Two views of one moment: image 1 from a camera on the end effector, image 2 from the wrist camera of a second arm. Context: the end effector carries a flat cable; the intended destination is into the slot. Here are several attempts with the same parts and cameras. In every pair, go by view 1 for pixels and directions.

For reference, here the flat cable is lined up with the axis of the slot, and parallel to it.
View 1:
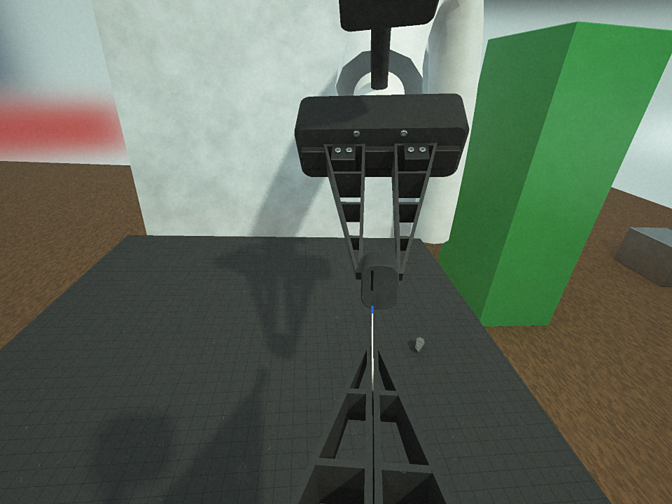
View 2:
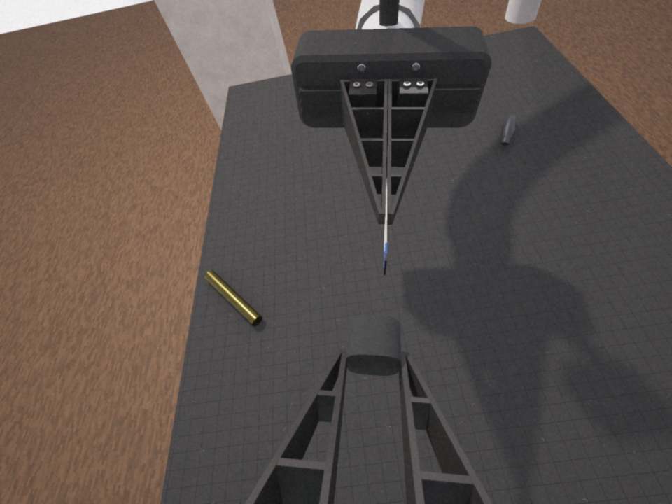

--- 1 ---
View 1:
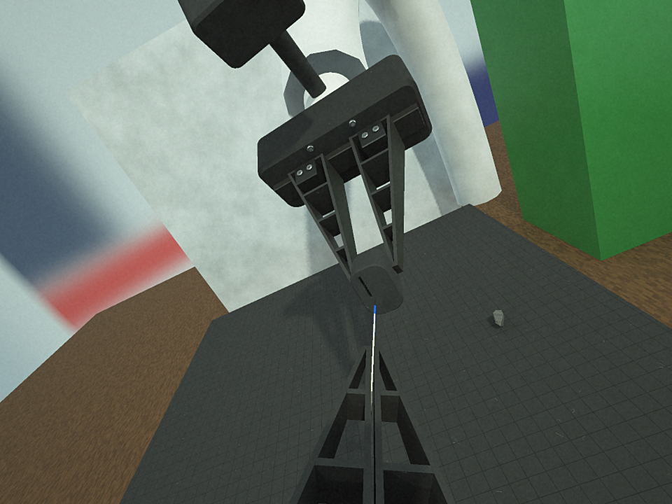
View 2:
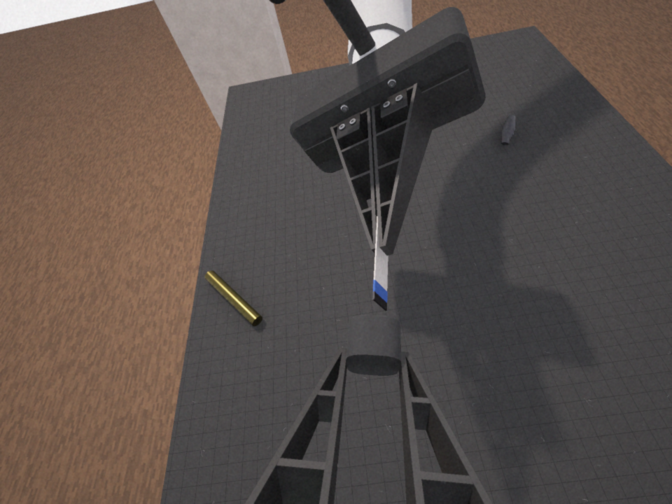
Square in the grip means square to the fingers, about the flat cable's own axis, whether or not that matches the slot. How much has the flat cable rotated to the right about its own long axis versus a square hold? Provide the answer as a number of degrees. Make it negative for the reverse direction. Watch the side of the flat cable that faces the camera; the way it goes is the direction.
0

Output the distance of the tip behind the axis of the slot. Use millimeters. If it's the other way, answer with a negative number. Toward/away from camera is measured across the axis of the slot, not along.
5.4

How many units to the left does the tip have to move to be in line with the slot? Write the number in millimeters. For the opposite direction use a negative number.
5.2

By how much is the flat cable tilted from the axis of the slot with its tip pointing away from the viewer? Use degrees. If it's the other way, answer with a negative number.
0
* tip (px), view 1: (374, 311)
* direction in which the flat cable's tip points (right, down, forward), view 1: [0.12, -0.48, 0.87]

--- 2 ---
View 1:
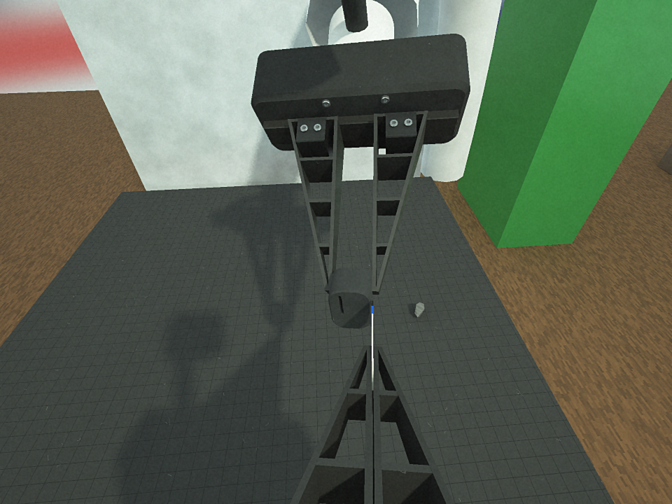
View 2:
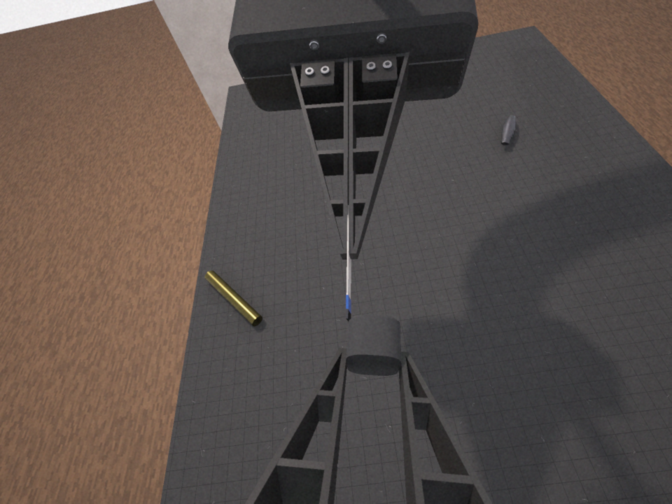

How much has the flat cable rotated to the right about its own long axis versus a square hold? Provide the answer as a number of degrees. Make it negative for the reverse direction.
0

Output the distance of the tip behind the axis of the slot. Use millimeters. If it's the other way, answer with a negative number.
0.1

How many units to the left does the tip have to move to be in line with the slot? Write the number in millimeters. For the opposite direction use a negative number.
15.5

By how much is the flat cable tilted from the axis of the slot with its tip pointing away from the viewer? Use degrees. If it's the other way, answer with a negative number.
15
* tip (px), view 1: (372, 311)
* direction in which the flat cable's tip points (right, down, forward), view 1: [0.08, -0.47, 0.88]

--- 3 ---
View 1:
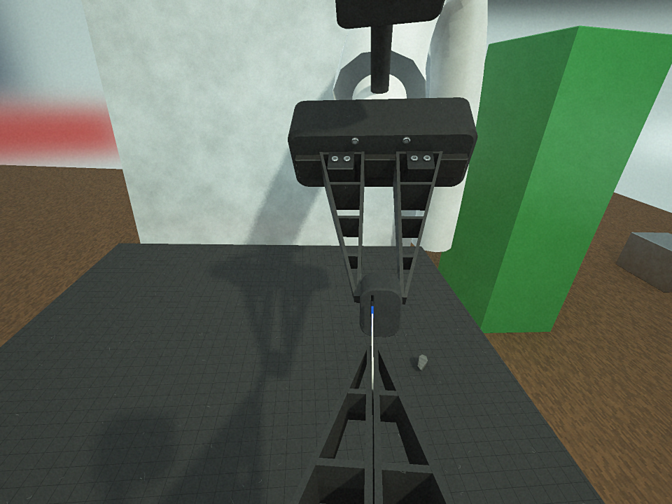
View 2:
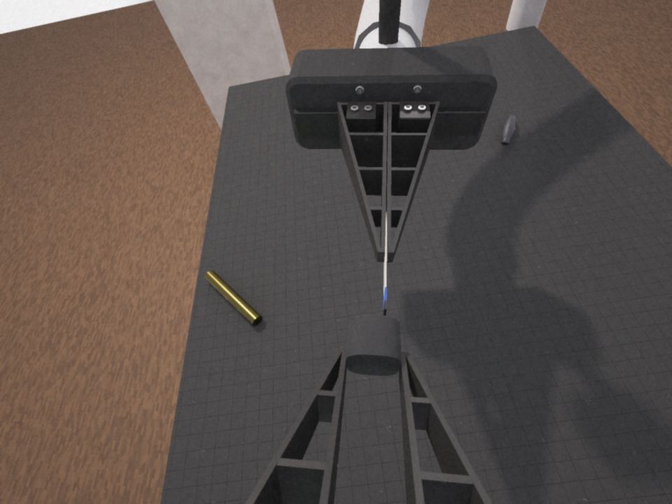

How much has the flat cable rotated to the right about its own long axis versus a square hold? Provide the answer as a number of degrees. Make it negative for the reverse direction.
0

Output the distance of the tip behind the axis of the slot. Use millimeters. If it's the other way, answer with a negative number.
0.0

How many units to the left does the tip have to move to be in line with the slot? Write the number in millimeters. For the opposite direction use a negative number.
0.1

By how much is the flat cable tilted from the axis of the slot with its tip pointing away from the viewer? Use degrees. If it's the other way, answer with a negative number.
0
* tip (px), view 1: (372, 312)
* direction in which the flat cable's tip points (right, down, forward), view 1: [0.08, -0.46, 0.88]

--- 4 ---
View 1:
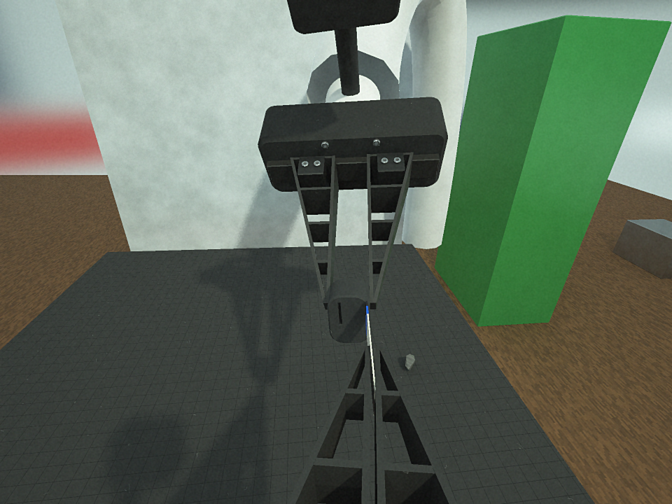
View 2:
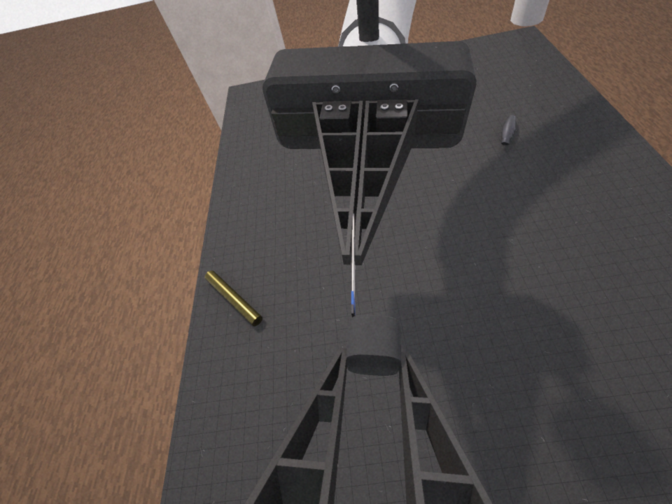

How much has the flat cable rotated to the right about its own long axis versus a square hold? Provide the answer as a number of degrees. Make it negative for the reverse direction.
0

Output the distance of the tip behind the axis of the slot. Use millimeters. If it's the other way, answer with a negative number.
-3.0

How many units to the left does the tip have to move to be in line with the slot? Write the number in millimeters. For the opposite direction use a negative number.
13.0

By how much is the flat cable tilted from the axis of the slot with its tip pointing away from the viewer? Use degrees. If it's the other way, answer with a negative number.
0
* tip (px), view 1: (366, 311)
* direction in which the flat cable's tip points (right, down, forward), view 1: [0.01, -0.47, 0.88]
